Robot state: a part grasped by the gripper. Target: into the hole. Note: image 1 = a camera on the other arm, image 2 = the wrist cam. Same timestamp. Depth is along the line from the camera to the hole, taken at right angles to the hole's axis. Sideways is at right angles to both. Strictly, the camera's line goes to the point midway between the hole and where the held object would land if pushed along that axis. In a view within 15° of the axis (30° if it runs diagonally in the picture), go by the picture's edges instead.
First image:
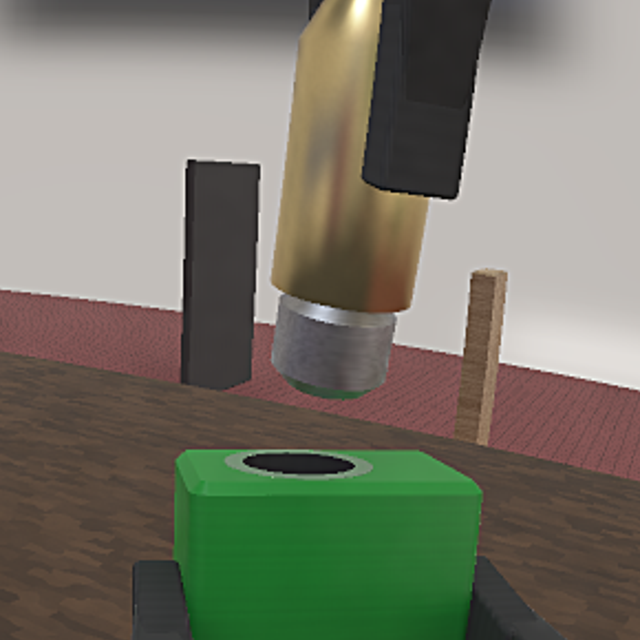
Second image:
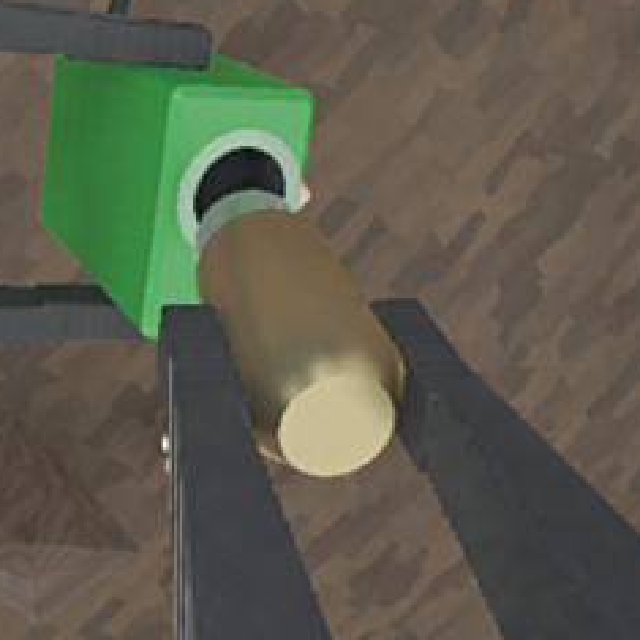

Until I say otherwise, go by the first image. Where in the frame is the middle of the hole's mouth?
(298, 463)
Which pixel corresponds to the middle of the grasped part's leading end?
(325, 383)
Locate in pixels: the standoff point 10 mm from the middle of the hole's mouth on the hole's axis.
(301, 397)
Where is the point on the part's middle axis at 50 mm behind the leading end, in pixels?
(376, 29)
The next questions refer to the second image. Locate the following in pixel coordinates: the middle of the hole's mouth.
(240, 196)
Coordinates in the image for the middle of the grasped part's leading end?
(245, 235)
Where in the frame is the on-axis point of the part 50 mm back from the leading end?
(327, 406)
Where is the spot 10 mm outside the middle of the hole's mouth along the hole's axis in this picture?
(269, 215)
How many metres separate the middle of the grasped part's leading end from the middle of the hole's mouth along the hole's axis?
0.0126 m
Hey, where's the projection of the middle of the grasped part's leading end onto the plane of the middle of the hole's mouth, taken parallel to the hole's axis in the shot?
(210, 210)
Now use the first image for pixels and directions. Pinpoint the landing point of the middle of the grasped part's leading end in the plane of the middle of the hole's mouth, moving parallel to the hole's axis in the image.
(321, 470)
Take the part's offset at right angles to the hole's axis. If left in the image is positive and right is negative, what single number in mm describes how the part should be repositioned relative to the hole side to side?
+3.5 mm
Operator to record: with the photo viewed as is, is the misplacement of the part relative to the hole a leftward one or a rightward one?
Rightward
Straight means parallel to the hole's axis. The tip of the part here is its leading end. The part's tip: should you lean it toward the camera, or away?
toward
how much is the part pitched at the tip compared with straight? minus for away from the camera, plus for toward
-14.6°
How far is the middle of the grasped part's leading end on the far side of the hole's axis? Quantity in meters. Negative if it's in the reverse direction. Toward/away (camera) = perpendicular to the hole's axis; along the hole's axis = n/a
-0.0046
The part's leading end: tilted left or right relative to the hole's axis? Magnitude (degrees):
Left, 7.3°
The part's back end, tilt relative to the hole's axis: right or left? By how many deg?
Right, 7.3°
